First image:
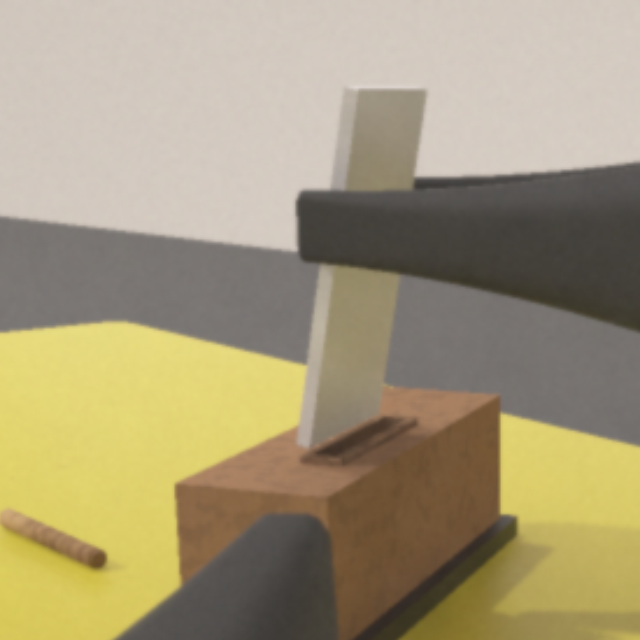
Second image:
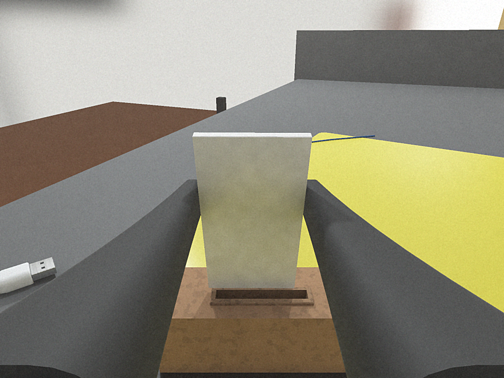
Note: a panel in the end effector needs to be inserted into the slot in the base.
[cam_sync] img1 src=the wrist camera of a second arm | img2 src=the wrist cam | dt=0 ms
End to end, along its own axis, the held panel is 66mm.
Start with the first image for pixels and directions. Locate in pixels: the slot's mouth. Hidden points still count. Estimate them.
(361, 435)
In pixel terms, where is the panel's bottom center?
(339, 429)
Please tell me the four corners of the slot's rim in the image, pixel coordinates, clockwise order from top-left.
(312, 454), (384, 416), (406, 418), (336, 456)
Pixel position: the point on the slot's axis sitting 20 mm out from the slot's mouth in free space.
(359, 335)
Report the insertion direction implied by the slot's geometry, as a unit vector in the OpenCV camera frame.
[-0.02, 0.96, 0.30]
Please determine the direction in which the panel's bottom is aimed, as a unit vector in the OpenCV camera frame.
[-0.19, 0.93, 0.33]
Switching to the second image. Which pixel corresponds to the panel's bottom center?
(251, 285)
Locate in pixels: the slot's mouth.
(261, 294)
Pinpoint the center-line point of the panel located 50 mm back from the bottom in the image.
(252, 180)
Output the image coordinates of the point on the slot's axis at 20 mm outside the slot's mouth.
(262, 252)
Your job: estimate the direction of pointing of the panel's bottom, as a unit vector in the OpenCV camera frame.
[0.00, 0.82, 0.57]
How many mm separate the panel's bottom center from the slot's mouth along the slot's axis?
1.8 mm
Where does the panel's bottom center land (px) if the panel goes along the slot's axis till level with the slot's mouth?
(251, 289)
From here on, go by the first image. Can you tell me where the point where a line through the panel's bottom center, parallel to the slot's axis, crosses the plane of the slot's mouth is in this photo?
(339, 438)
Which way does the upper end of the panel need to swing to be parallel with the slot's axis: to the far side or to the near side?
Far side
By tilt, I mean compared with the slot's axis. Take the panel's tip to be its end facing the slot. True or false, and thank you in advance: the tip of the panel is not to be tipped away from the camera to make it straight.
True
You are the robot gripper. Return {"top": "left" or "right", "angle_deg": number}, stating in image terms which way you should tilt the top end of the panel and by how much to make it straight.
{"top": "left", "angle_deg": 9.3}
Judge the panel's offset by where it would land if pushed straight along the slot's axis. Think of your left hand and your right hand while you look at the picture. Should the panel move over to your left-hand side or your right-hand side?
It should move over to the right-hand side.
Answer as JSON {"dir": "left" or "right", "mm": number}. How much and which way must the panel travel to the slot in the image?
{"dir": "right", "mm": 4.3}
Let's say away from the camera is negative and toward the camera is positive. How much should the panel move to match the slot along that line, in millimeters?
-2.5 mm
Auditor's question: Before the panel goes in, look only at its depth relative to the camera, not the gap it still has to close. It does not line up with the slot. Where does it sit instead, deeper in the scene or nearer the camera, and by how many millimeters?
Nearer the camera, 2.5 mm
